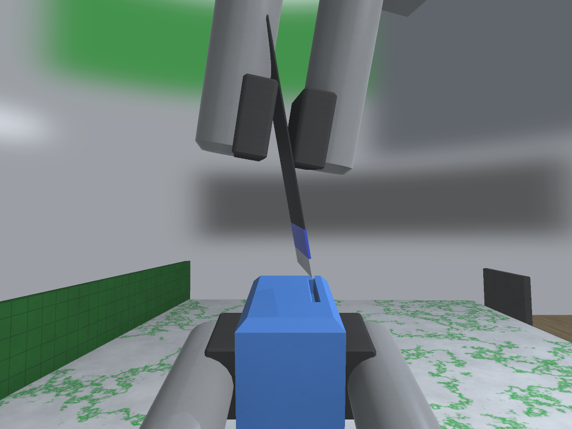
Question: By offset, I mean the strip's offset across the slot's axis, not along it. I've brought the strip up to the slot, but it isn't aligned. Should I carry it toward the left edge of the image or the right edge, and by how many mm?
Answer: The right edge, 1.8 mm
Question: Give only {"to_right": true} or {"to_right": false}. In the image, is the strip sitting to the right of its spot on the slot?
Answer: {"to_right": false}
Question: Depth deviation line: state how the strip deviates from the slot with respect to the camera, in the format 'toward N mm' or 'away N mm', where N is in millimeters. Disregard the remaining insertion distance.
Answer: toward 2.8 mm
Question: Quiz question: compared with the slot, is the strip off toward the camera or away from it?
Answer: Toward it
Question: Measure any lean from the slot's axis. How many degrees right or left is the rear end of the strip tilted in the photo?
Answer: 10° left.
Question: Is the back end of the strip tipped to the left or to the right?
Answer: left
